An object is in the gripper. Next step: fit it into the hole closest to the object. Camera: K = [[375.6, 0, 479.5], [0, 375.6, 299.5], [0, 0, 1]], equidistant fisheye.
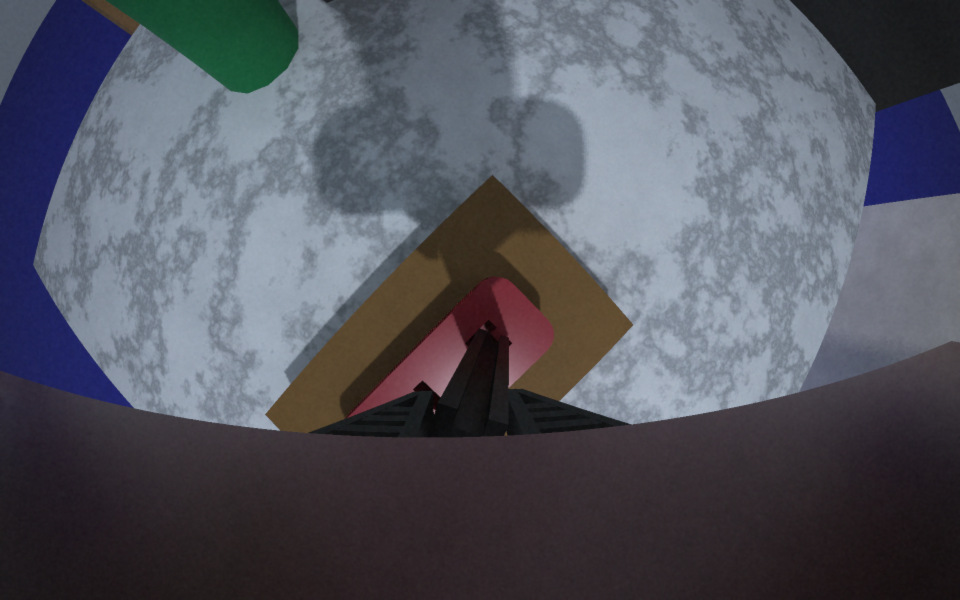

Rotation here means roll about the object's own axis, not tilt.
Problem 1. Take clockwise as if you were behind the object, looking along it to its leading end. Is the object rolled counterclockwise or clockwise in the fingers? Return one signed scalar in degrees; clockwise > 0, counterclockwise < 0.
18
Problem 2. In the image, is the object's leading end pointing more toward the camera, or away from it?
Away
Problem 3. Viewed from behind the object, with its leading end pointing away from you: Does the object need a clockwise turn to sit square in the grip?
No
